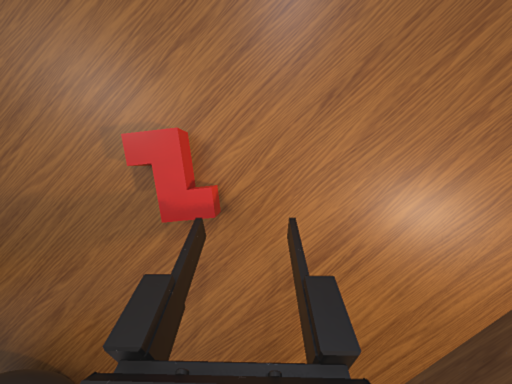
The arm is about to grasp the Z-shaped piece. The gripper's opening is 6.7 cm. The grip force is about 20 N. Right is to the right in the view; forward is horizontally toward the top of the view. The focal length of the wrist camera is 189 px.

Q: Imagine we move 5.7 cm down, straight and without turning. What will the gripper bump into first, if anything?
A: The Z-shaped piece

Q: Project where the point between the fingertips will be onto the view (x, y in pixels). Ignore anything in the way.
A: (250, 210)

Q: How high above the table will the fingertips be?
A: -1.0 cm
